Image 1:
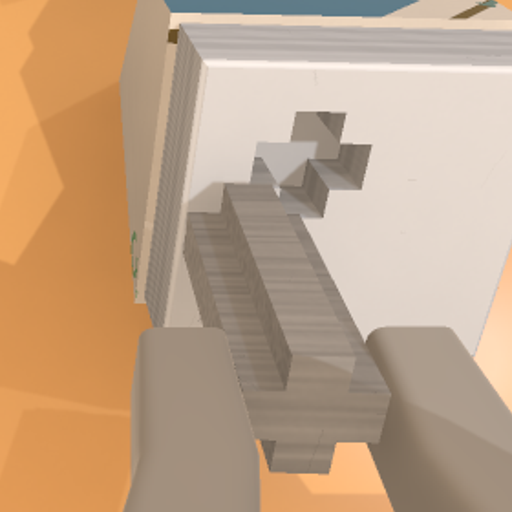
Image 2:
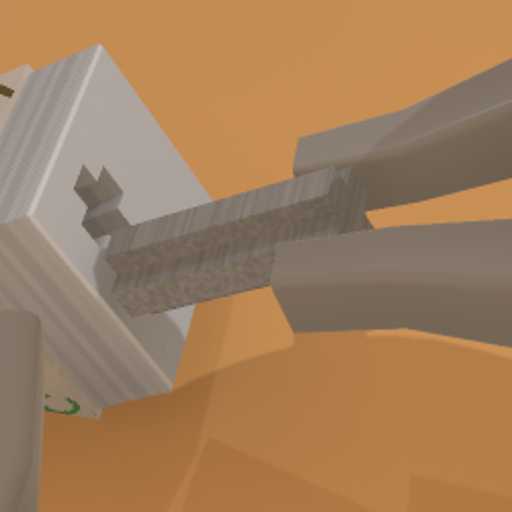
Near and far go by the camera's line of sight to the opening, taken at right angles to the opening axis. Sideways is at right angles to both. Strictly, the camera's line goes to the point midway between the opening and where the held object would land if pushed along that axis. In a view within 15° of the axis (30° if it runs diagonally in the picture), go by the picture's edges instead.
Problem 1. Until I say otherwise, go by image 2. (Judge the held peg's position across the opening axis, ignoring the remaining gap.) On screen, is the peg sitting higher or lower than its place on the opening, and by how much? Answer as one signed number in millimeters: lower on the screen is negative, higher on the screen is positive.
-11.3 mm
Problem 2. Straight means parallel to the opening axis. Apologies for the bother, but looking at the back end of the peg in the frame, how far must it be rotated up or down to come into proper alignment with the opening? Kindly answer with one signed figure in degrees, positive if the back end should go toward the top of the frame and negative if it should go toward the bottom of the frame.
+2°
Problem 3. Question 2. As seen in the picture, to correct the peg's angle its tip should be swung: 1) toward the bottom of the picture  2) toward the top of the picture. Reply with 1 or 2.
1
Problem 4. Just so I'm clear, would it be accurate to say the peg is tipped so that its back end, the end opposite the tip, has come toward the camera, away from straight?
Yes
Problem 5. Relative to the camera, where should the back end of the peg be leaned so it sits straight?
Away from the camera
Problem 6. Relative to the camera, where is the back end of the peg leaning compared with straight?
Toward the camera
